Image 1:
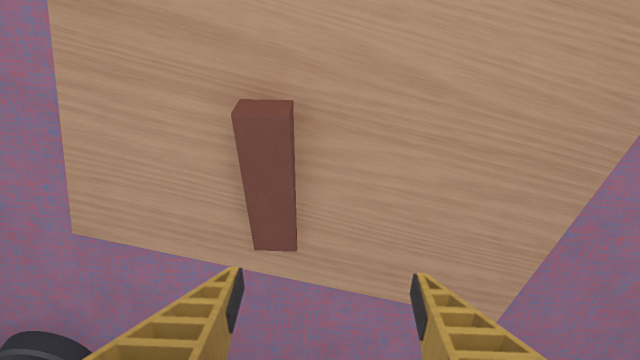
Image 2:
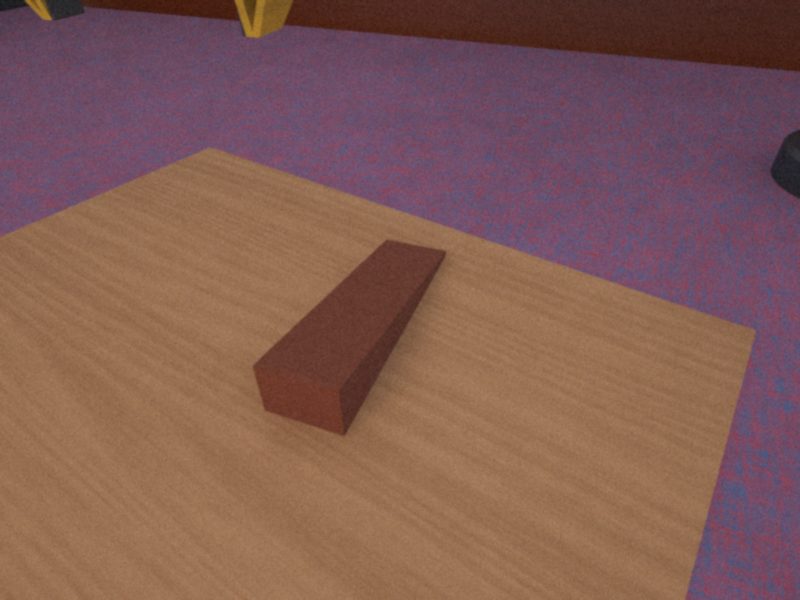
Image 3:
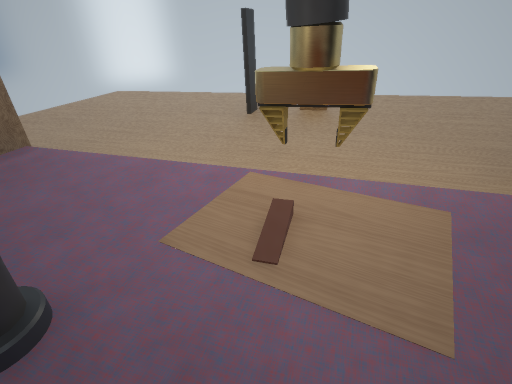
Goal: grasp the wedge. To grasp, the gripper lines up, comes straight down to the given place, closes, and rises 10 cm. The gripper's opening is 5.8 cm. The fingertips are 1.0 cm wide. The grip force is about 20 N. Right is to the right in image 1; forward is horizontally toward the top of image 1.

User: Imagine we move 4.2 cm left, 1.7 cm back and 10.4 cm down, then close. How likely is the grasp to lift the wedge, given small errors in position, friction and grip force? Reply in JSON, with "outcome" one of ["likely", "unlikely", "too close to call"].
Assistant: {"outcome": "likely"}
